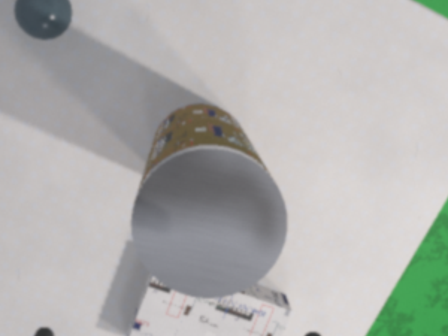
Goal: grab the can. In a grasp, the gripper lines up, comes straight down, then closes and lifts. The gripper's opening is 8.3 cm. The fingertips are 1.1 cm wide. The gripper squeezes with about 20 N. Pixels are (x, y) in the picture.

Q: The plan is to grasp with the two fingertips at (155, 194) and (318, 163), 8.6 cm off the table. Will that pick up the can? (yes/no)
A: no
